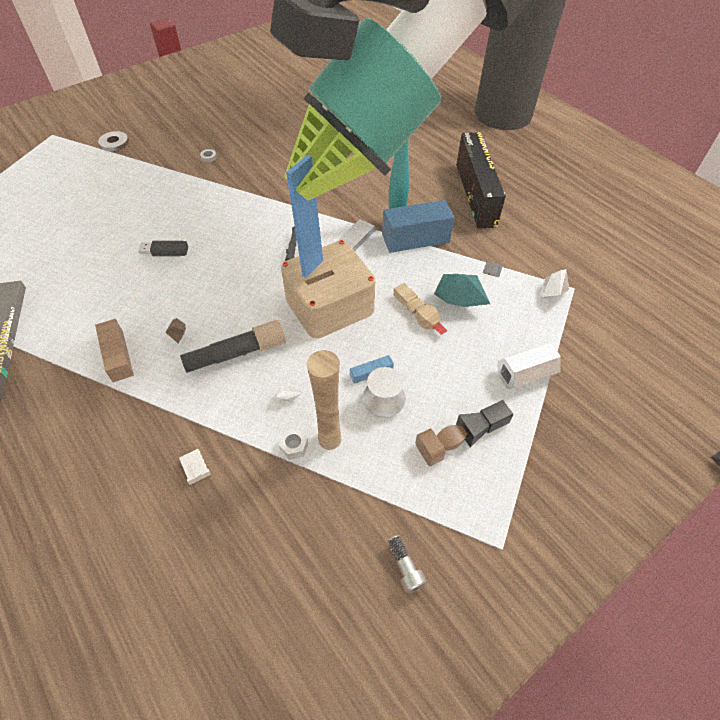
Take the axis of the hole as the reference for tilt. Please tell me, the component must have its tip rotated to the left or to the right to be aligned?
To the left.
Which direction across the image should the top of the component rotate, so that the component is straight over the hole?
Right
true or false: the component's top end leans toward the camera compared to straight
false
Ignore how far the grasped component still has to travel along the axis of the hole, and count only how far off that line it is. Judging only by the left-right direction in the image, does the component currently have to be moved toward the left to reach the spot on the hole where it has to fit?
No
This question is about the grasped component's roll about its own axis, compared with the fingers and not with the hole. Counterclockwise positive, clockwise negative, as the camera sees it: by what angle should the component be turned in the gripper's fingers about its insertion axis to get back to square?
-28°
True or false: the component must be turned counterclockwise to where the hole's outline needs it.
False
